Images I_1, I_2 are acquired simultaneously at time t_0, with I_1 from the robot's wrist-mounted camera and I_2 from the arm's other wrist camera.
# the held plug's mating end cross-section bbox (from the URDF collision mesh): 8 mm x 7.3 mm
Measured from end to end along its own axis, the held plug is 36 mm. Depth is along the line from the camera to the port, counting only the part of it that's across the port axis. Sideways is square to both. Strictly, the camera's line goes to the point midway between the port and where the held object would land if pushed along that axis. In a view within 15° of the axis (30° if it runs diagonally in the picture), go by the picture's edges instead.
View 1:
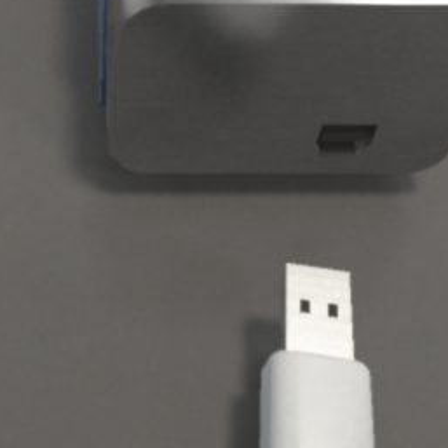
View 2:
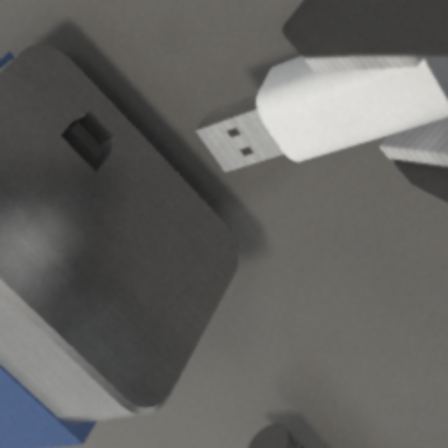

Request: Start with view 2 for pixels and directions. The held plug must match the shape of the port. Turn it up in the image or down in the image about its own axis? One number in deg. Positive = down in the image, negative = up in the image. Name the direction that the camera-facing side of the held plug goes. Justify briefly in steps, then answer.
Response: Across its leading end, its midline runs from (202, 116) to (231, 157)
Matched to the port, that would run from (202, 116) to (231, 157)
So it's rolled about 0°
So: 0
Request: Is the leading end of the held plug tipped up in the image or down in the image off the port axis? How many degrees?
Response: 6 degrees up
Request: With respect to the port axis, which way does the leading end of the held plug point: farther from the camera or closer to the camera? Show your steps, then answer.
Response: Leading end at (217, 137)
30 mm back along its center line: (399, 75)
If it were straight, that would be at (372, 62)
The difference has a component of 21.6 px farther from the camera
At about 4.4 px/mm, that's 21.6 / 4.4 = 4.9 mm
Its tail end leans asin(4.9 / 30) = 9° that way, so its leading end points closer to the camera
So: Closer
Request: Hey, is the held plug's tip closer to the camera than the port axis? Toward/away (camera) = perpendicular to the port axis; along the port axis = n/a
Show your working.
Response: View 2: leading end at (217, 137), port at (90, 138)
View 1: leading end at (311, 276), port at (344, 140)
Let g be the gap along the axis, d the offset away from view 2's camera, and s the offset downward in view 2
s ≈ 9.1 mm
In view 2 it looks 16.3 mm out along the axis: 0.61 g + 0.79 d - 0.04 s = 16.3
In view 1 it looks -9.0 mm across the axis (right is positive): -0.68 d - 0.74 s = -9.0
Solving: g = 23.0 mm, d = 3.3 mm
So: No
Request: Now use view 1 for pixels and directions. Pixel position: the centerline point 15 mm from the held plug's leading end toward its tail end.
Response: (314, 392)
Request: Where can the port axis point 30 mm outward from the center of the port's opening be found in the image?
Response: (399, 327)
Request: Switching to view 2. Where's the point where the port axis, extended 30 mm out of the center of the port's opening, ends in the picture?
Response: (204, 72)
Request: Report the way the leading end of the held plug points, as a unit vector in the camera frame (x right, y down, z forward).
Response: [-0.76, 0.29, 0.58]
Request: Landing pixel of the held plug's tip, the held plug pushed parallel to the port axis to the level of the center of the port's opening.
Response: (130, 179)
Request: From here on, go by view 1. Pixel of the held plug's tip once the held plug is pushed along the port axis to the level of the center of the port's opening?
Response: (281, 141)
